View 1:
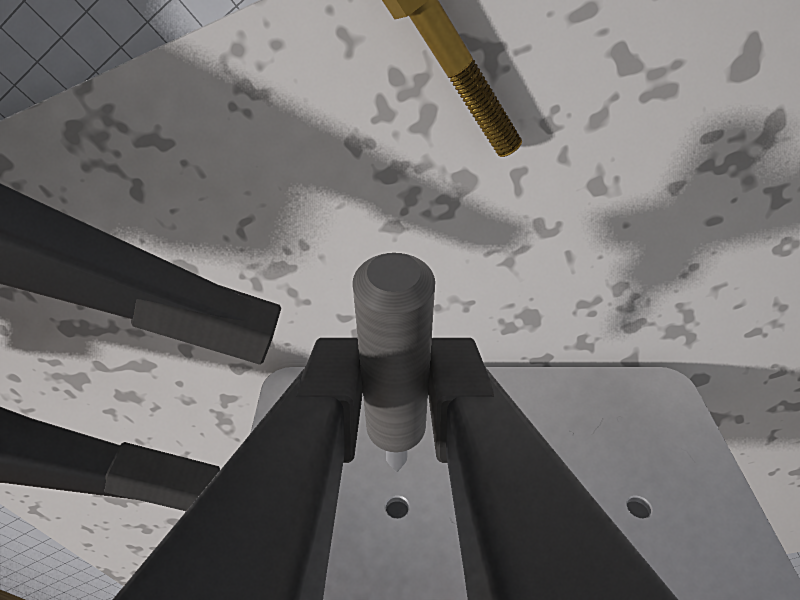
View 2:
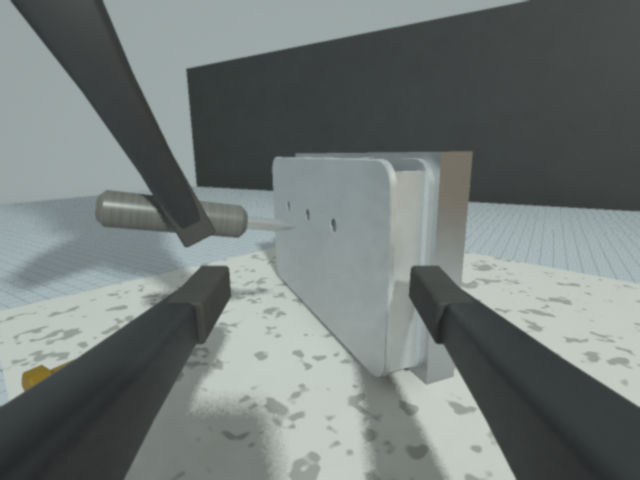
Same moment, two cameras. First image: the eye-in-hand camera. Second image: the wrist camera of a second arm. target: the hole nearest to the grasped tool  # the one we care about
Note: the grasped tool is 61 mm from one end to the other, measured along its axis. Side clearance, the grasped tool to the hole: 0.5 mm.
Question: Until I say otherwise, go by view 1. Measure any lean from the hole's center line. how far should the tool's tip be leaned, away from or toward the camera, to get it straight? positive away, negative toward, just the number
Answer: -10.5°

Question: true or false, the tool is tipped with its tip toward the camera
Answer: false

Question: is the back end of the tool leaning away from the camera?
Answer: no
